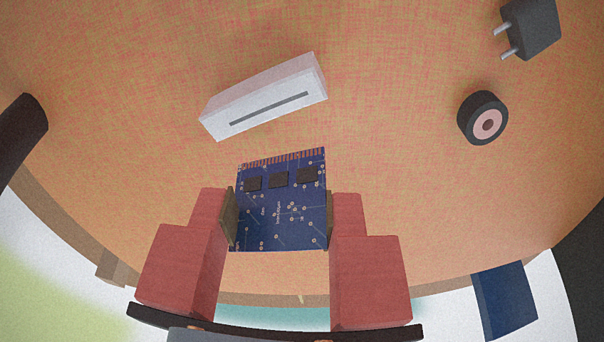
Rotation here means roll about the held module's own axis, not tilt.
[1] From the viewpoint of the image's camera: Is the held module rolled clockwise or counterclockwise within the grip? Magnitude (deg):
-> Counterclockwise, 22°
